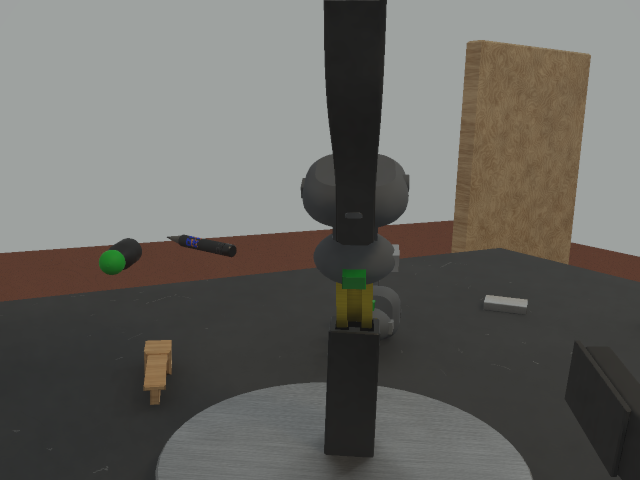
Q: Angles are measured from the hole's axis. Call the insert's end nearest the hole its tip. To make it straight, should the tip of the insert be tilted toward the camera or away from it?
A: The tip should be tilted 21.0° toward the camera.
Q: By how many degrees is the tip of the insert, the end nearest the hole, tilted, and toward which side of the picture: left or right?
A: 1.7° to the right
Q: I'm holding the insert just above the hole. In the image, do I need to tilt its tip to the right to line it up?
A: No
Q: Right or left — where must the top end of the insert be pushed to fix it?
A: It must be pushed to the right.
